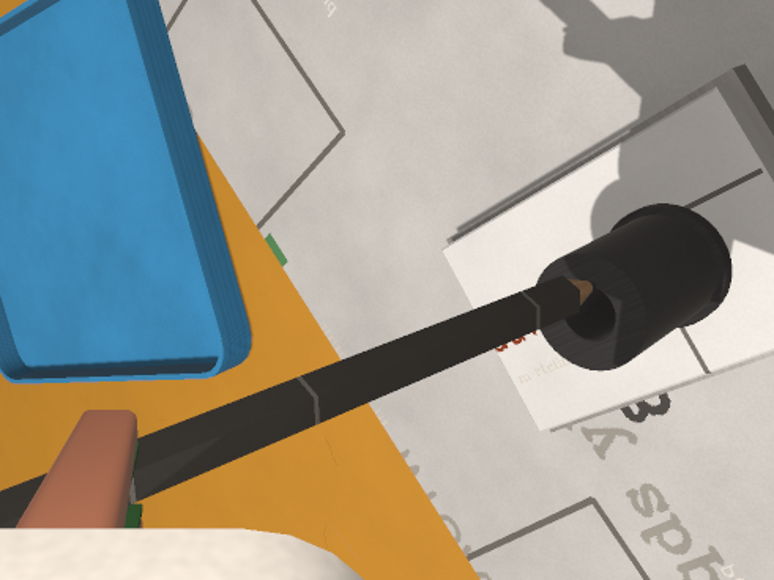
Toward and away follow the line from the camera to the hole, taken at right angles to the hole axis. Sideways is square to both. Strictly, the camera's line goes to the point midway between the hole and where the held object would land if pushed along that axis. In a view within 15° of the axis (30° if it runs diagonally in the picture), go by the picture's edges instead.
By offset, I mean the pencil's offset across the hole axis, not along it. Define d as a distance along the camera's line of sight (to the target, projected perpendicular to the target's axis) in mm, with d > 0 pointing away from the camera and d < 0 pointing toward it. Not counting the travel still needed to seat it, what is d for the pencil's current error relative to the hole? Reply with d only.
-19
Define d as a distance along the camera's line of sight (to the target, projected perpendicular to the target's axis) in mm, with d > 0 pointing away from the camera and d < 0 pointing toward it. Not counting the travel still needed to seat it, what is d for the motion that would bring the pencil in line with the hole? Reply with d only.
19
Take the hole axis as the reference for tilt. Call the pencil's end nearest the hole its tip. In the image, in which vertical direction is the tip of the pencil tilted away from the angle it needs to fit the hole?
Down
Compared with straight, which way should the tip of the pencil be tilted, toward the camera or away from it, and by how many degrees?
Away from the camera, 4°
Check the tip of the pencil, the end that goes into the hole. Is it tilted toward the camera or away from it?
Toward the camera
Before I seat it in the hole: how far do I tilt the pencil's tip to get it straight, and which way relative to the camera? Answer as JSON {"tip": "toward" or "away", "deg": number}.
{"tip": "away", "deg": 4}
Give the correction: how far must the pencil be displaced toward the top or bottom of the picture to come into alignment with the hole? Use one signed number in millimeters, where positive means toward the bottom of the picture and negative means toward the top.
+4 mm
